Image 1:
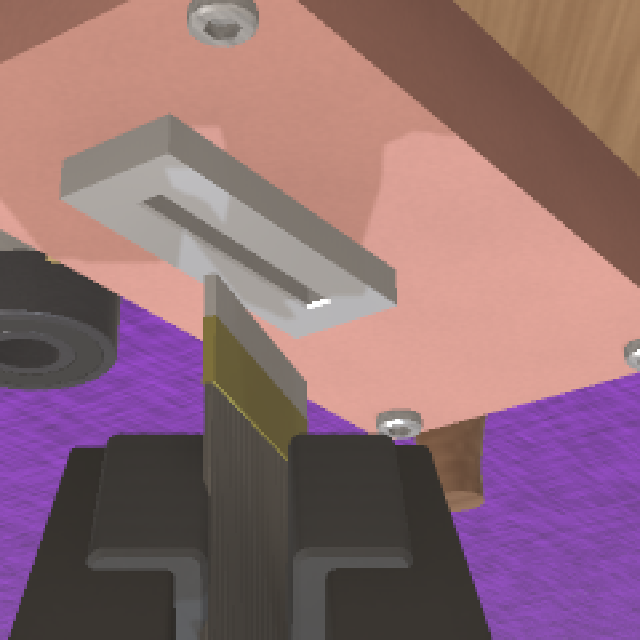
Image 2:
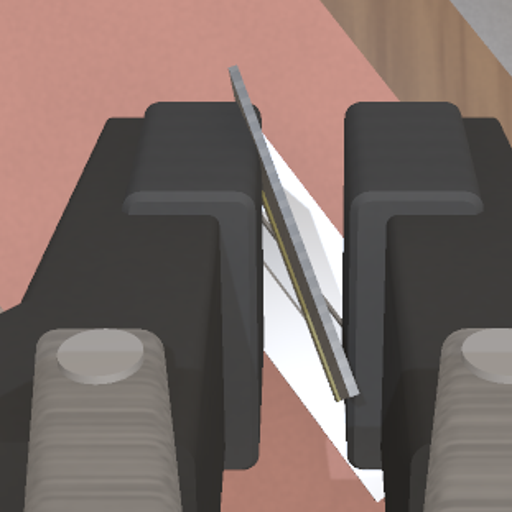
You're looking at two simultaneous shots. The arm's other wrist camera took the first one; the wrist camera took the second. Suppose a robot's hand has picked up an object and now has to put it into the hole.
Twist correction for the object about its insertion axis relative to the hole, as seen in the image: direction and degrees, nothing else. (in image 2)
counterclockwise 16.8°
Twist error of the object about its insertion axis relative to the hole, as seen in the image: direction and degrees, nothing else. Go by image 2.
clockwise 16.8°
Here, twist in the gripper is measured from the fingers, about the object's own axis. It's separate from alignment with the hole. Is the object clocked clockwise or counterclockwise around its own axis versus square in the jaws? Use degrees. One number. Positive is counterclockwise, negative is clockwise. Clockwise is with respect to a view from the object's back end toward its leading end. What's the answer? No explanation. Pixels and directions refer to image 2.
20.3
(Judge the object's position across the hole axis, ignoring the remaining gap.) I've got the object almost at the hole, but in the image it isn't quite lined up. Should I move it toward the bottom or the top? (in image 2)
bottom
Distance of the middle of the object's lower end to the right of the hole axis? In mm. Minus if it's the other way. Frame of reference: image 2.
-1.9
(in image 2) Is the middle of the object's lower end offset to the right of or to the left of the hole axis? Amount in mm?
1.9 mm left
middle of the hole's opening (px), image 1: [238, 255]
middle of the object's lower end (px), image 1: [258, 331]
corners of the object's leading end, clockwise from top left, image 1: [204, 274], [216, 272], [306, 381], [295, 383]
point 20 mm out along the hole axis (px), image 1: [237, 462]
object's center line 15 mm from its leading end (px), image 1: [259, 491]
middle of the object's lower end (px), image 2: [294, 273]
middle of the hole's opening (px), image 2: [314, 307]
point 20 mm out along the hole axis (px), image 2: [316, 290]
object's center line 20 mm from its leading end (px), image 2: [293, 249]
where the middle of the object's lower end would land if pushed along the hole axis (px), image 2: [294, 279]
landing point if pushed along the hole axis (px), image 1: [258, 268]
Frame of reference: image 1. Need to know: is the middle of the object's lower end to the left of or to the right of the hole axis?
right
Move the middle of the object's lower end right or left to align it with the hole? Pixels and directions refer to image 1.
left
